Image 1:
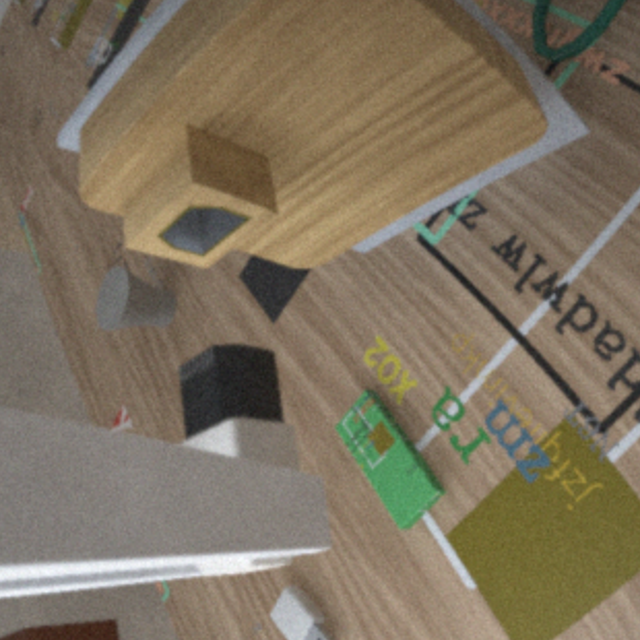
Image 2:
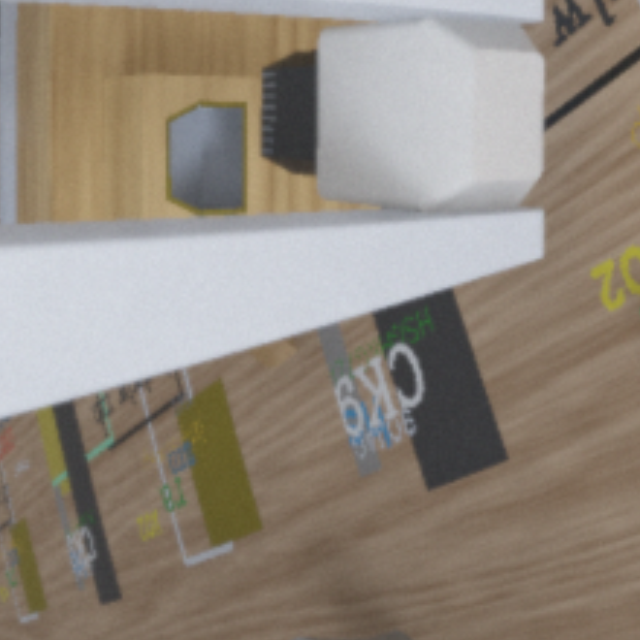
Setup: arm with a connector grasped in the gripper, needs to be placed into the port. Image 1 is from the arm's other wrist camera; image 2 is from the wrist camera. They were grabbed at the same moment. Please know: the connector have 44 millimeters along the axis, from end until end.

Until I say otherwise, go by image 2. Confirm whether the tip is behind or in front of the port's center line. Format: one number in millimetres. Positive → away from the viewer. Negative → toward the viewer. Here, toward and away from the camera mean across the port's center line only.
-5.0
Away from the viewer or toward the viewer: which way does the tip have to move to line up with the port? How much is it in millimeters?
Away, 5.0 mm
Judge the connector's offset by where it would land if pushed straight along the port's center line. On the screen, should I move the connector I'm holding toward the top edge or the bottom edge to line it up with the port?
bottom
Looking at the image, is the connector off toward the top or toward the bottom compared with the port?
It's off toward the top of the image.
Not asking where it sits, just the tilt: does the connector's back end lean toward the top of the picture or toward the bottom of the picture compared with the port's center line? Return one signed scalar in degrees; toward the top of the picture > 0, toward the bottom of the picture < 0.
-1
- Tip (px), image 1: (221, 360)
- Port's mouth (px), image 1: (200, 229)
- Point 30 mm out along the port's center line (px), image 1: (213, 337)
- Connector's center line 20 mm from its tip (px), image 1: (232, 452)
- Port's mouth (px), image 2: (207, 158)
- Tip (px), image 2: (301, 112)
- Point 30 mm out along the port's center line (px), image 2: (295, 163)
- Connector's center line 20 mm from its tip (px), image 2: (383, 114)
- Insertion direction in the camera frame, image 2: [-0.65, 0.00, 0.76]
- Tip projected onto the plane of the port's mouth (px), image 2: (182, 115)
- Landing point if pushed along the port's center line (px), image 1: (202, 208)
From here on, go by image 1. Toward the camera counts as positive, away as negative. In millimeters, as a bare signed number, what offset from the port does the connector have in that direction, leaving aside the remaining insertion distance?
8.9
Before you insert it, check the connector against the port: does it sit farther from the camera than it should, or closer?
Closer
